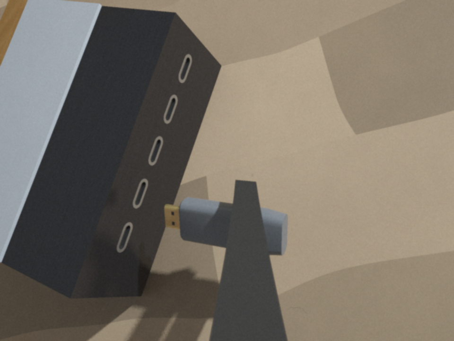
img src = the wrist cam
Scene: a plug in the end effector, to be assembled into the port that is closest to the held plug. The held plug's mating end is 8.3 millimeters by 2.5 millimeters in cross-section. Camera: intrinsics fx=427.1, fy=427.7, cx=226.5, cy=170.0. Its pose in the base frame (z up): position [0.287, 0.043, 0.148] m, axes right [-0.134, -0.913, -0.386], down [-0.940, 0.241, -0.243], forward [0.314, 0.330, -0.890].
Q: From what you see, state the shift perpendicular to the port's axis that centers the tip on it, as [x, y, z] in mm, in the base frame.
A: [3.8, -2.0, 1.5]
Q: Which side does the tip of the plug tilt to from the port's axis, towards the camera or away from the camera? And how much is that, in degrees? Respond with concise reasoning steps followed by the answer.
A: If it were straight, the plug would be seen about 58° from end-on
It's seen about 62° from end-on
Its tail end leans 62 - 58 = 4° away from the camera, so its tip points towards the camera
=> Towards, 4°
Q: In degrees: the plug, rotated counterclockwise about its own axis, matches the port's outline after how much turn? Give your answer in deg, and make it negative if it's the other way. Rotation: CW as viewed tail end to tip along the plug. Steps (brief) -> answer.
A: Across its tip, its midline runs from [165, 204] to [166, 226]
Matched to the port, that would run from [168, 203] to [163, 227]
So it's rolled about 31° counterclockwise
=> -31
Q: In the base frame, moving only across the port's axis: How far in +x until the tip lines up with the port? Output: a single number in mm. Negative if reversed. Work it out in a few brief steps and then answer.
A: Move down in the image ≈ -4.3 mm, along [-0.88, 0.48, 0.01]
Move away from the camera ≈ -1.6 mm, along [-0.01, 0.01, -1.00]
x: -4.3 × -0.88 + -1.6 × -0.01 = 3.8 mm
=> 3.8
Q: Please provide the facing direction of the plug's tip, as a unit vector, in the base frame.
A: [0.34, 0.94, 0.06]
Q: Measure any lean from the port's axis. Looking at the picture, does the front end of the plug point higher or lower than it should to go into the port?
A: lower
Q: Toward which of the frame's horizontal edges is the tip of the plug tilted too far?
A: Toward the bottom edge
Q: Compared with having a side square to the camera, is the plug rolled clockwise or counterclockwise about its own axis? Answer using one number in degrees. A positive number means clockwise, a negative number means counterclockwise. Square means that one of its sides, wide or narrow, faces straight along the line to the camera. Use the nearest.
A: -28
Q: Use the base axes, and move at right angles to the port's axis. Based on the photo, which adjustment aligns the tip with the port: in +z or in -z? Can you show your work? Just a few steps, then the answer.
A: Move down in the image ≈ -4.3 mm, along [-0.88, 0.48, 0.01]
Move away from the camera ≈ -1.6 mm, along [-0.01, 0.01, -1.00]
z: -4.3 × 0.01 + -1.6 × -1.0 = 1.6 mm
=> +z
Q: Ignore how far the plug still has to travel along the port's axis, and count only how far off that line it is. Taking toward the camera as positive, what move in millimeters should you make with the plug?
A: 1.6 mm
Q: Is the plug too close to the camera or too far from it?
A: Too far
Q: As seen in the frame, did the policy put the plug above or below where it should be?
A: Below
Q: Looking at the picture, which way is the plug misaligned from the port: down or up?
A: Down
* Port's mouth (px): [140, 193]
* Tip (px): [166, 215]
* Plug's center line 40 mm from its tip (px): [281, 234]
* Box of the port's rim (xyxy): [134, 181, 145, 205]
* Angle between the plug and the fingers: 70°
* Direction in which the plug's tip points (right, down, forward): [-0.93, -0.10, 0.36]
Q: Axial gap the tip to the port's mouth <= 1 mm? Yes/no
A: No
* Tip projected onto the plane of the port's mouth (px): [138, 205]
